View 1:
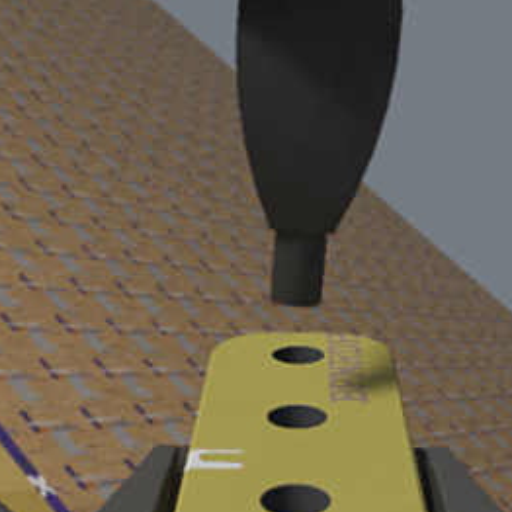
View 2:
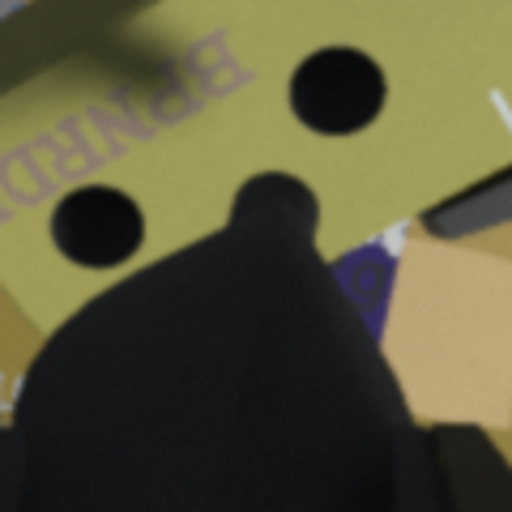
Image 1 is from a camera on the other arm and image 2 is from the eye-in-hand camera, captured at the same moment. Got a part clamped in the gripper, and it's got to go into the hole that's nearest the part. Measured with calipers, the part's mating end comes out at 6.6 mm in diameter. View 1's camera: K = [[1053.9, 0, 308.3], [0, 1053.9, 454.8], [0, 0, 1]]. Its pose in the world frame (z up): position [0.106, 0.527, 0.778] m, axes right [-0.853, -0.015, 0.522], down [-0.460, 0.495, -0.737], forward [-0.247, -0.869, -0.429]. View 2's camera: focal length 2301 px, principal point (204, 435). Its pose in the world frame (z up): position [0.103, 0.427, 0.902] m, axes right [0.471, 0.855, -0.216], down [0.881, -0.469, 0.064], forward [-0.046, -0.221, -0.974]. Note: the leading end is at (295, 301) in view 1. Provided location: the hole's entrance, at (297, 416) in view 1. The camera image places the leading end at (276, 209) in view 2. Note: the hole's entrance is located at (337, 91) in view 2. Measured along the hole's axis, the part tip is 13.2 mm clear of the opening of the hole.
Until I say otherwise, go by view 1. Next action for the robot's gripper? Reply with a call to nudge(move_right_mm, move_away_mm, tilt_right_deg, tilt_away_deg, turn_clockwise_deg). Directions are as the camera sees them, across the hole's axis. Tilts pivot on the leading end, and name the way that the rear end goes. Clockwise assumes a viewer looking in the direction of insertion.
nudge(0.3, -6.2, -4, -7, 0)
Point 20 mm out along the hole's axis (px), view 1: (297, 262)
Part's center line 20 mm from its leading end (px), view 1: (308, 138)
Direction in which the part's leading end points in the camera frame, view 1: [-0.09, 0.94, 0.33]
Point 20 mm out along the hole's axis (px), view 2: (351, 208)
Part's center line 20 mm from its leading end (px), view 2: (242, 343)
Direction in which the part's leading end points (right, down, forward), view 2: [0.14, -0.53, 0.84]
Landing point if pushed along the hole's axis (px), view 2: (271, 132)
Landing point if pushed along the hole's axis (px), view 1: (295, 397)
